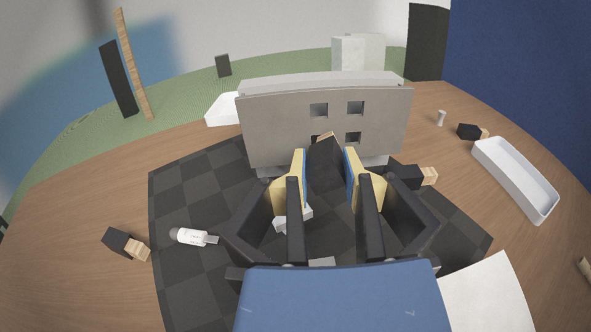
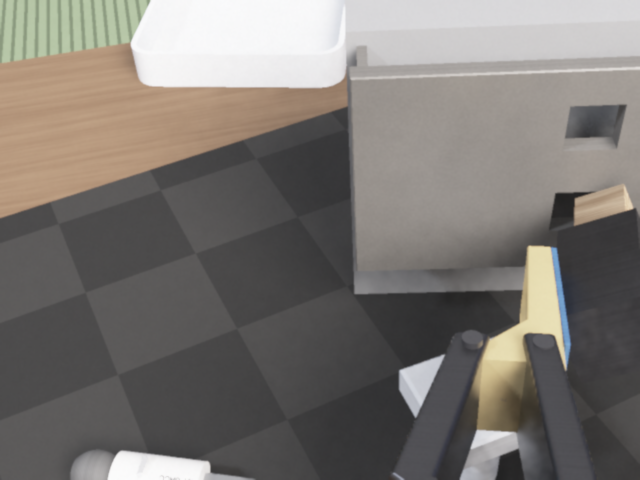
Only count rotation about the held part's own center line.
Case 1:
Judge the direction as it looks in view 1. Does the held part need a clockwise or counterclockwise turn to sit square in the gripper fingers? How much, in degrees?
26 deg clockwise
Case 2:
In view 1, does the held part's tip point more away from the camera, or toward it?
Away
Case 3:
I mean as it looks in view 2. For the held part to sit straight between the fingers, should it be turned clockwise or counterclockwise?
Clockwise
